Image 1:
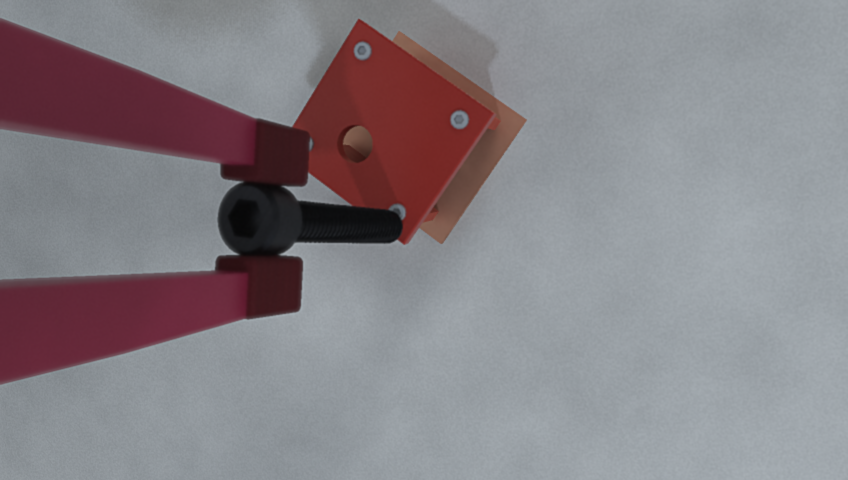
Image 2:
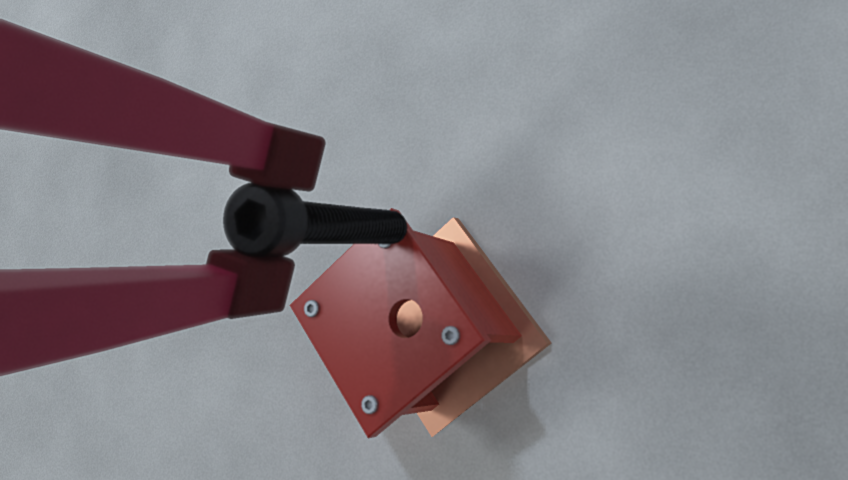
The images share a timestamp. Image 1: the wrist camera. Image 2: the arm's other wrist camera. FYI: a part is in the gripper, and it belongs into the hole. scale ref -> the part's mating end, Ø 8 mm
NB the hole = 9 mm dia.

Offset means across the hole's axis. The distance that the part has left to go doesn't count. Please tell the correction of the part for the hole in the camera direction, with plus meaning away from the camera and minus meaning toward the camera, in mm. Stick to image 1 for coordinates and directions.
+7.5 mm

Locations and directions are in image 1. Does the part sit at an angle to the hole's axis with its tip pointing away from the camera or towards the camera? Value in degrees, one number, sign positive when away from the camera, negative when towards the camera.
-7

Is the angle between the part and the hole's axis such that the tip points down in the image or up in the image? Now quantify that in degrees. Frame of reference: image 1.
down, 6 degrees

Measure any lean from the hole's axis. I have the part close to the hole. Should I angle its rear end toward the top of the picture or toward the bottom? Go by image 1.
Bottom

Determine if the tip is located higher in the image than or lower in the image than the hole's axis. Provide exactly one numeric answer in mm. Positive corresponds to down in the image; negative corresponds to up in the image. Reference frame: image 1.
19.7
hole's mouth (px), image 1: (354, 144)
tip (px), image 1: (388, 226)
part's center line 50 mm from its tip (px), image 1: (263, 219)
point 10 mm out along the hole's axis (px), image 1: (338, 142)
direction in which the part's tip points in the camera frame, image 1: [0.38, 0.01, 0.92]
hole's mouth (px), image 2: (405, 318)
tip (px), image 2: (392, 227)
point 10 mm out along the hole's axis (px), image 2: (382, 316)
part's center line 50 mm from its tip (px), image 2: (269, 220)
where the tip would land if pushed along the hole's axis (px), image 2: (396, 228)
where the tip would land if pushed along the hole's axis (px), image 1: (390, 226)
